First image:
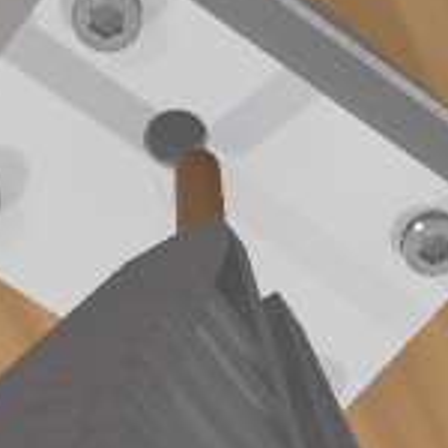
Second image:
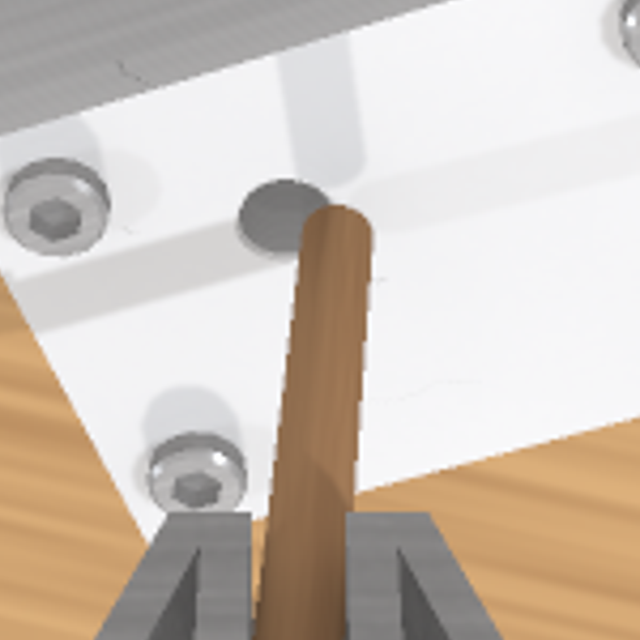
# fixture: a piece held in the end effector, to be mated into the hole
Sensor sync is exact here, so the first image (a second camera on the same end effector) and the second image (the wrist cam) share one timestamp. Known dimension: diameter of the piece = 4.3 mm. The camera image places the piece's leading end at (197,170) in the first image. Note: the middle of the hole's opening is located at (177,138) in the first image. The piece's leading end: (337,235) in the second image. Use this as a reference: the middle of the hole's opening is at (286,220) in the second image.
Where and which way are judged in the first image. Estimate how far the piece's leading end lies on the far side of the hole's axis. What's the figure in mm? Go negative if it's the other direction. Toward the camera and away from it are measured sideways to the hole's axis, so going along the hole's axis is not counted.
2.3
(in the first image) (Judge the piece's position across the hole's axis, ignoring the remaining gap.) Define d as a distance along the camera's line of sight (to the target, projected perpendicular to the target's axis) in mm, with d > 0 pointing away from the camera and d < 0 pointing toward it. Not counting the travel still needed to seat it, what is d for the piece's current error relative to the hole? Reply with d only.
2.3
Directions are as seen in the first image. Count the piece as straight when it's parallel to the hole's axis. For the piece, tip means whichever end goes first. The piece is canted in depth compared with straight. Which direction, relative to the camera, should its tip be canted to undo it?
Toward the camera
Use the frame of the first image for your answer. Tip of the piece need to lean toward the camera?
Yes
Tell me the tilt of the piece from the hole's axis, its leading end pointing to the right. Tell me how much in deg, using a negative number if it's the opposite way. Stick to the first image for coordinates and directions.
-1.6
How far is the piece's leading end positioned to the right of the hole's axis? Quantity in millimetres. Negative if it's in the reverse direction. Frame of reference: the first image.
2.0
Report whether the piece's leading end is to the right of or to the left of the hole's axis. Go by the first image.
right
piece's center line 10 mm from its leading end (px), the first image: (200,210)
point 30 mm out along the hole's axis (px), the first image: (169,306)
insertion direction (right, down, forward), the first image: [0.00, -0.47, 0.88]
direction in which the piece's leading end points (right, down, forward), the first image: [-0.03, -0.38, 0.93]
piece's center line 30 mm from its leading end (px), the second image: (302,600)
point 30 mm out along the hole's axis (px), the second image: (283,617)
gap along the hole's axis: 1.7 mm
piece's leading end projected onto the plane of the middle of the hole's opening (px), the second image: (337,217)
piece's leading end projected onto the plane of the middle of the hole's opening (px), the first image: (197,162)
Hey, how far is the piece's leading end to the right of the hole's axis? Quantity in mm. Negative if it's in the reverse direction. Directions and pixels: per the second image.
3.1
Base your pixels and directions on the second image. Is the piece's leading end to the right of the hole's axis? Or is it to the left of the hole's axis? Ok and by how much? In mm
right, 3.1 mm
